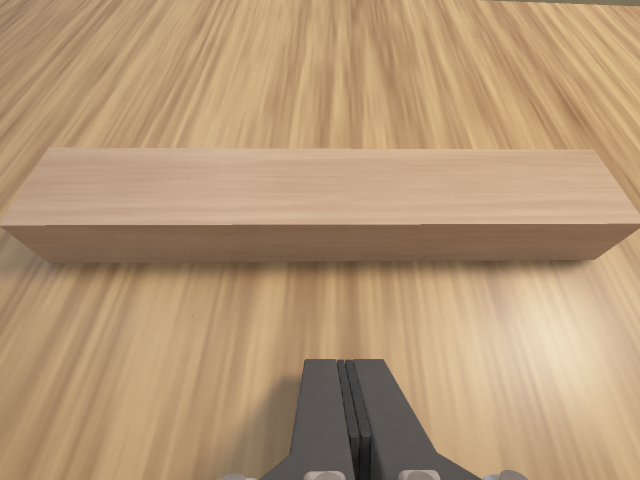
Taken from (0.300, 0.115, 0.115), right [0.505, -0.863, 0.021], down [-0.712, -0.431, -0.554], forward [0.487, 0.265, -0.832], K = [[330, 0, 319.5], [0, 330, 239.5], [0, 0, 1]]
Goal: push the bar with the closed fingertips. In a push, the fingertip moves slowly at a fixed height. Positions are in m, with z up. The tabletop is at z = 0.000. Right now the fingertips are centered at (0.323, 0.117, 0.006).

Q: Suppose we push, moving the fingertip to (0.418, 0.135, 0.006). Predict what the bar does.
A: It slides, and turns counterclockwise by about 25° (seen from above).

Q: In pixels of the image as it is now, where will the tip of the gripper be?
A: (407, 171)

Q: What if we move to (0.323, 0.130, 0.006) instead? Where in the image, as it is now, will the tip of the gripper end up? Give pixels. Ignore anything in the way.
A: (309, 358)

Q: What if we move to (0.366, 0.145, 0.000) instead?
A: (334, 249)

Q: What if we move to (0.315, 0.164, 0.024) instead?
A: (194, 301)
